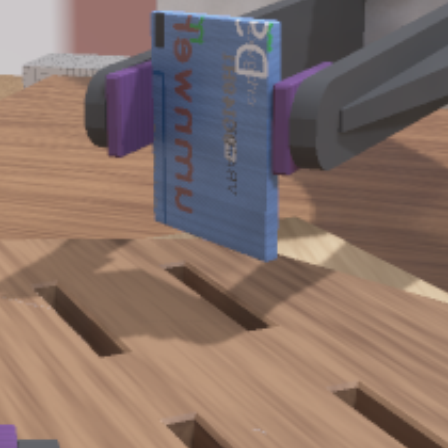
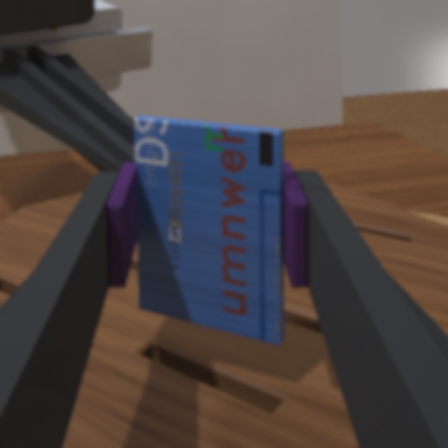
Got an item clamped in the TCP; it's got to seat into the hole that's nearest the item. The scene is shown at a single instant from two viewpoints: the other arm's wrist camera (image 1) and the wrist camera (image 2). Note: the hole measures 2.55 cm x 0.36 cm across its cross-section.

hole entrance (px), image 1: (214, 293)
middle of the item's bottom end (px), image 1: (211, 239)
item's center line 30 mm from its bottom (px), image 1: (211, 30)
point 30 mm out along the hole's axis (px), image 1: (220, 90)
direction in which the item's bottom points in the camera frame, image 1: [0.07, 0.96, 0.27]
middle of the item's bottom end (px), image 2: (208, 323)
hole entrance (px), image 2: (206, 372)
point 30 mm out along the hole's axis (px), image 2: (197, 187)
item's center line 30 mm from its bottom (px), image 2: (205, 136)
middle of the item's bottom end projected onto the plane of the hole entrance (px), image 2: (210, 373)
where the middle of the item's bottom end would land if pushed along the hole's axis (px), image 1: (210, 291)
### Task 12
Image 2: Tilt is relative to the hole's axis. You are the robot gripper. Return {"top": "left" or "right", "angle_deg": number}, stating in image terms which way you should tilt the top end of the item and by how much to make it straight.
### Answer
{"top": "left", "angle_deg": 2}
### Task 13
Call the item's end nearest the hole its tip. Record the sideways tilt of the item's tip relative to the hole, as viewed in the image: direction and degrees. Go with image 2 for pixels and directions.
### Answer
Left, 2°
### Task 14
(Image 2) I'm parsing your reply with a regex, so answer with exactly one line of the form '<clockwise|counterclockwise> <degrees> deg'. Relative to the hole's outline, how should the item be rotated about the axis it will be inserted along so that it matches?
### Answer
clockwise 11 deg
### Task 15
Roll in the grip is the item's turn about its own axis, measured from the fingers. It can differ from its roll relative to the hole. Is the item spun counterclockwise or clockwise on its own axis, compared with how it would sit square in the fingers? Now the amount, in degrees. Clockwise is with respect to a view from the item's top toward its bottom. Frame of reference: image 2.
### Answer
clockwise, 24°
